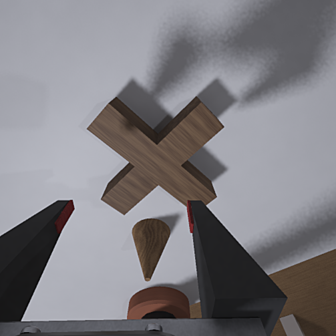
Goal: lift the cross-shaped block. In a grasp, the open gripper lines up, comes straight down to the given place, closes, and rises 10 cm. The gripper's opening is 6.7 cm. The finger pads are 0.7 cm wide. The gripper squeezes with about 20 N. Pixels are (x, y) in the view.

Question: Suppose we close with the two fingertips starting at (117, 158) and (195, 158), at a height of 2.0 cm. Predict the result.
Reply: It's held firmly, and lifts cleanly.
